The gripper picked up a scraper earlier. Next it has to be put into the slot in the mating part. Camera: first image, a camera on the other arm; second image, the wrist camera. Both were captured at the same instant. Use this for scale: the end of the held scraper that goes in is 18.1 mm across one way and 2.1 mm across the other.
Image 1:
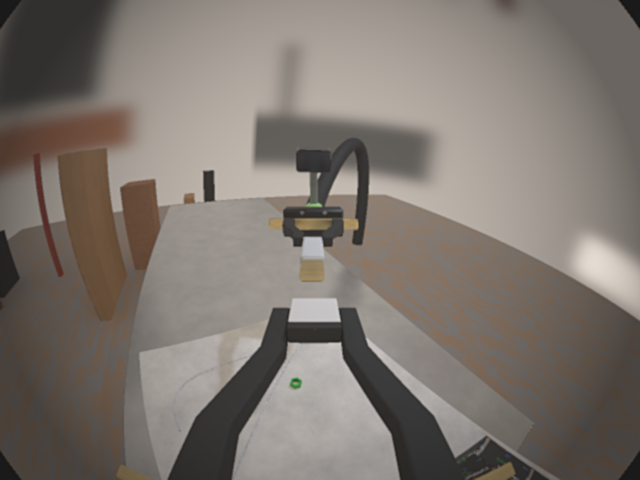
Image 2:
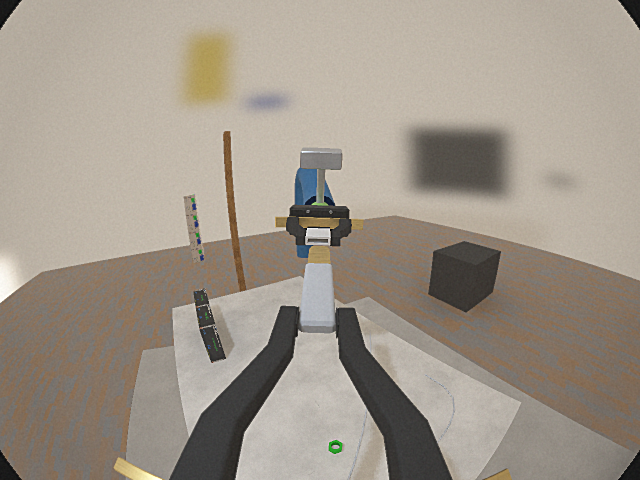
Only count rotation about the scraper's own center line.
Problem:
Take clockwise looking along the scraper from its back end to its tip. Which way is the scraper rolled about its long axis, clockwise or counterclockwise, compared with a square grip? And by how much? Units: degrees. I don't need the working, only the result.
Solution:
0°
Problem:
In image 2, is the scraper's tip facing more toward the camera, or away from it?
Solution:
Away
